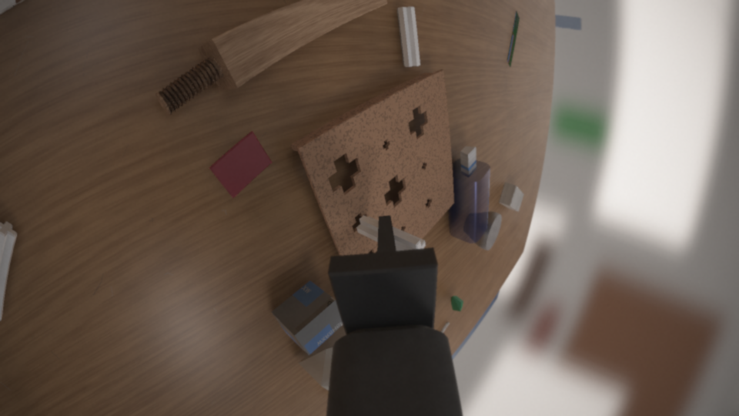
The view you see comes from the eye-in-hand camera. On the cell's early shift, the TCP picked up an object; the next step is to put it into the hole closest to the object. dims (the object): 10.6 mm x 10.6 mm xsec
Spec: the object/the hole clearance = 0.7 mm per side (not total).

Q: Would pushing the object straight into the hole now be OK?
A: Yes. It's lined up and straight, so slide it straight in.
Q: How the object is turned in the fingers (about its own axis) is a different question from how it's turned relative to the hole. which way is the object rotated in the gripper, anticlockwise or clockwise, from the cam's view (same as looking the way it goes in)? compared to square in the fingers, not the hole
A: anticlockwise
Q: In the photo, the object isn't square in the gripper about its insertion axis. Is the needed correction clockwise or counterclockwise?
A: Clockwise
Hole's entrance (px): [360, 222]
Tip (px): [362, 224]
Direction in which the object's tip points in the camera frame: [-0.73, -0.30, 0.61]
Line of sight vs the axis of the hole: 51°
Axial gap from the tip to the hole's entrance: 2.4 mm
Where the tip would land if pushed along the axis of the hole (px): [359, 222]
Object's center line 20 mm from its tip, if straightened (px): [390, 236]
